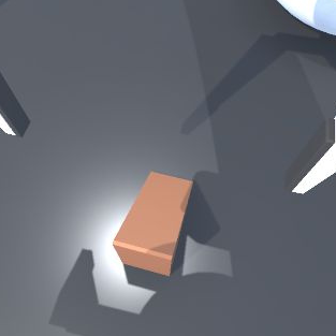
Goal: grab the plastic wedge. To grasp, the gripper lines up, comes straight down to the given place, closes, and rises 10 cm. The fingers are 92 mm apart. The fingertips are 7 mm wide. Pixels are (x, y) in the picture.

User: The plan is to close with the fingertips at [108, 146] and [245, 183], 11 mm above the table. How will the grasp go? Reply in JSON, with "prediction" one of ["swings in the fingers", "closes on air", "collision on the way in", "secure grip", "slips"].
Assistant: {"prediction": "closes on air"}
